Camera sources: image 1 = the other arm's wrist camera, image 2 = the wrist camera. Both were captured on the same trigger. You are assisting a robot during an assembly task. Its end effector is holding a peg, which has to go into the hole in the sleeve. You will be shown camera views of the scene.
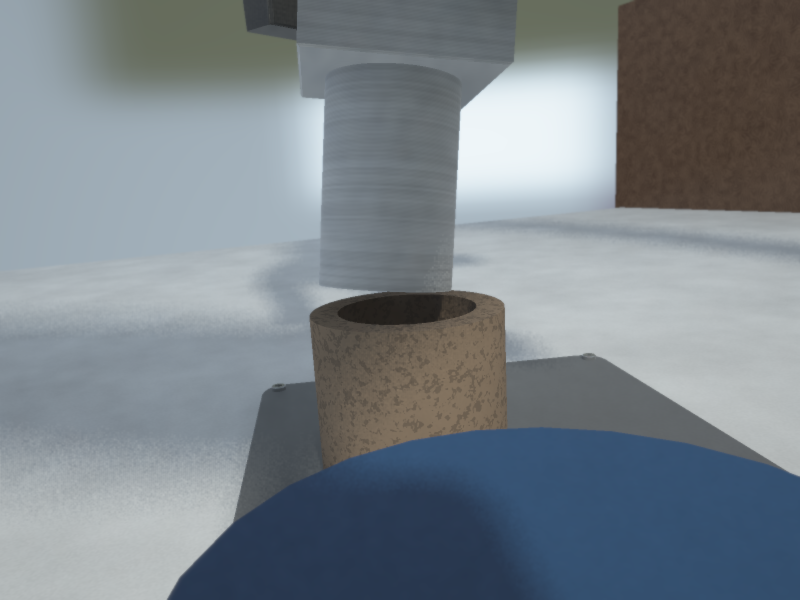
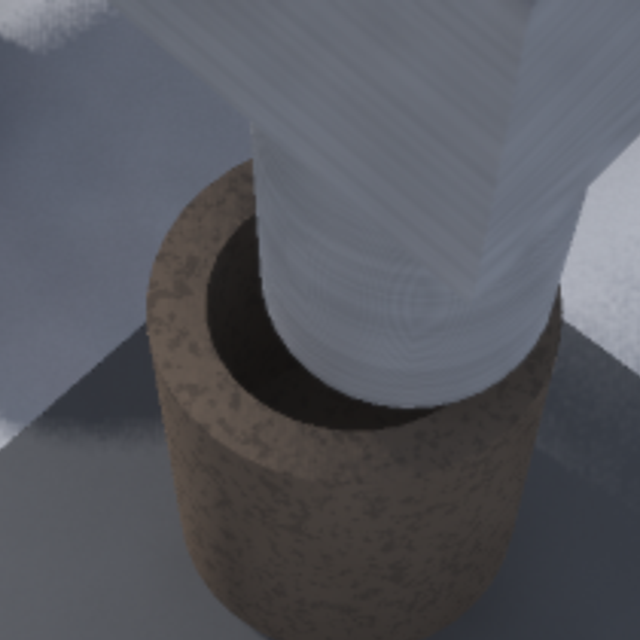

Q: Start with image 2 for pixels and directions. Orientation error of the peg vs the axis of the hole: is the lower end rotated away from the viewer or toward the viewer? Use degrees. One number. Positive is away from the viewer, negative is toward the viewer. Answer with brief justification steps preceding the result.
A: If it were straight, the peg would be seen about 39° from end-on
It's seen about 30° from end-on
Its top leans 39 - 30 = 9° toward the viewer, so its lower end points away from the viewer
=> 9
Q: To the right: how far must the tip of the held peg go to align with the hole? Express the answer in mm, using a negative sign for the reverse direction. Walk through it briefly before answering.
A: Lower end at [409, 269], hole at [354, 302]
Gap along the axis ≈ 4.5 mm
Pushed straight in, it lands at [406, 298]
Its miss has a component of 51.6 px to the right
Scale that way ≈ 9.53 px/mm
Offset = 51.6 / 9.53 = 5.4 mm
=> -5.4
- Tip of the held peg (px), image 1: [385, 287]
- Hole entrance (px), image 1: [406, 308]
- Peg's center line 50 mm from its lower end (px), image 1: [394, 61]
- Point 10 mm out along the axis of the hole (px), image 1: [404, 264]
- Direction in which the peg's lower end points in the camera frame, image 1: [-0.04, 0.99, 0.10]
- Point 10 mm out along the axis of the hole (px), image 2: [357, 236]
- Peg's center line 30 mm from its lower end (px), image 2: [430, 74]
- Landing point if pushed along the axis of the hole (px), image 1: [386, 306]
